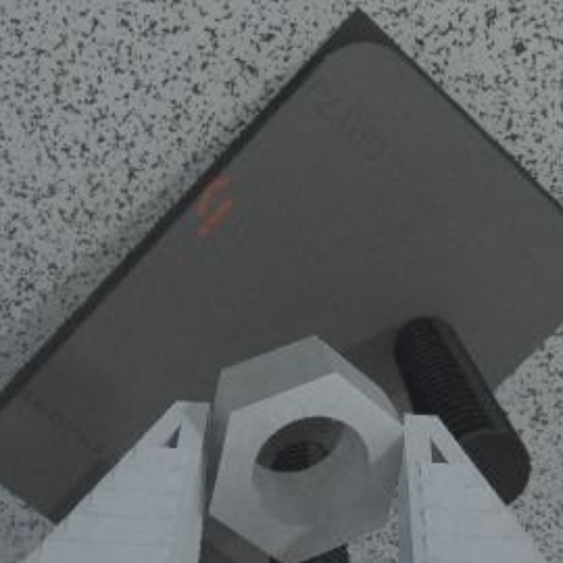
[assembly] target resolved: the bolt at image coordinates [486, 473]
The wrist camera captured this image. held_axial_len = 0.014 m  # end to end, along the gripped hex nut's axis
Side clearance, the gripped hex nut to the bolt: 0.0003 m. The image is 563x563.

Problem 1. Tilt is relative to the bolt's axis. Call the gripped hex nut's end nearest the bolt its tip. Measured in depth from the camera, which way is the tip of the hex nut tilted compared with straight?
Toward the camera
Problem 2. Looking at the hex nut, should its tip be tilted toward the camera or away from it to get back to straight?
away
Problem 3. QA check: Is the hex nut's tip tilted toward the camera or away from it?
The tip is tilted 3° toward the camera.
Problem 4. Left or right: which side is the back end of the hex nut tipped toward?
Right
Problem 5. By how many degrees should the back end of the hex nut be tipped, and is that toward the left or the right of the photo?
9°, toward the left.
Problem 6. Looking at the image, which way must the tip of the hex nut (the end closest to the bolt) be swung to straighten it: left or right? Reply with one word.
right
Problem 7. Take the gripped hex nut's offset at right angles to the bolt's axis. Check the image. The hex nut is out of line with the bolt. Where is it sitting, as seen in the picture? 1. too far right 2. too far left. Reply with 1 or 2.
2
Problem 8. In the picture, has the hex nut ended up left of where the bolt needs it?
Yes
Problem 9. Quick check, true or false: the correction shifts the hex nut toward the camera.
False
